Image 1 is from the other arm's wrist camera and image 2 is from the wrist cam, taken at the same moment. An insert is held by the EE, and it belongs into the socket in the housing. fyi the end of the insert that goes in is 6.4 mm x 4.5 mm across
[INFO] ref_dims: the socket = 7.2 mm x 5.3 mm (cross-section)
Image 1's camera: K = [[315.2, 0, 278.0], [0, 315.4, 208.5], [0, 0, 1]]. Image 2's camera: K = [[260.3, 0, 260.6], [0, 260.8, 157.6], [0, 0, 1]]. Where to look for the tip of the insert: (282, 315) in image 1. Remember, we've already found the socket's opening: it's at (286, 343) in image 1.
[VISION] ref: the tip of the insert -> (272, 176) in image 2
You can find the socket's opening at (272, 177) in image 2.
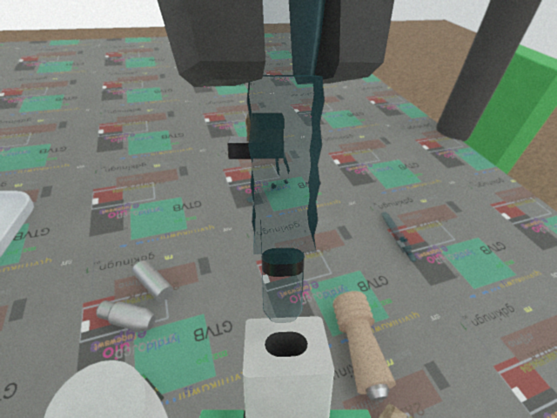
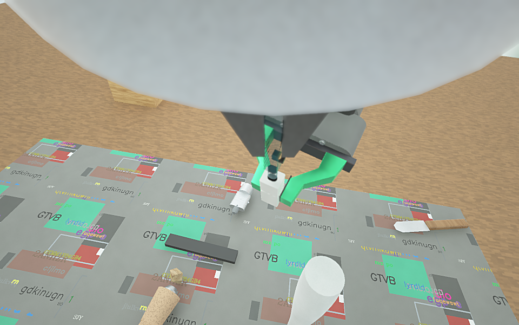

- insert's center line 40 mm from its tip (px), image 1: (283, 38)
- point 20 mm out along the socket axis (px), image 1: (288, 239)
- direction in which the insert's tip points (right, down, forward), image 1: [0.00, 0.91, 0.41]
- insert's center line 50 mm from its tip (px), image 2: (273, 133)
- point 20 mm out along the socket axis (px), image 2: (272, 164)
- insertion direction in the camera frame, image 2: [0.03, 0.47, 0.88]
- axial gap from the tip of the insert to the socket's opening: 5.0 mm
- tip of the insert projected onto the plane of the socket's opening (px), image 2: (272, 179)
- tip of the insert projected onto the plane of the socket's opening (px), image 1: (282, 338)
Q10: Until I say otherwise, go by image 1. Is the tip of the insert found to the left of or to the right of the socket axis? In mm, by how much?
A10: left, 0.7 mm
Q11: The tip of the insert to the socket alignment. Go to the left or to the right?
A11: right
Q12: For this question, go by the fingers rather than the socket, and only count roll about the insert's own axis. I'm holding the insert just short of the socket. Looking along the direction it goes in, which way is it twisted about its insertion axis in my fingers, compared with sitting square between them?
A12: Clockwise
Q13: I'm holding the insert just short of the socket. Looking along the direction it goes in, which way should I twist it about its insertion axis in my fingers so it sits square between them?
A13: Counterclockwise
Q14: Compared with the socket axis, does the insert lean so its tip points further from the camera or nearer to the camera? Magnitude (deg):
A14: 0°
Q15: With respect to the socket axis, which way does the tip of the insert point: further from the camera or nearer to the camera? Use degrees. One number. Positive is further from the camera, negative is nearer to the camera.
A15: 0
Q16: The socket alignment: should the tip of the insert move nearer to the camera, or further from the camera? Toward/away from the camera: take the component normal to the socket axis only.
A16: nearer
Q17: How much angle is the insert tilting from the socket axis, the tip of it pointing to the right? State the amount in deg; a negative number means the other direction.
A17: 0
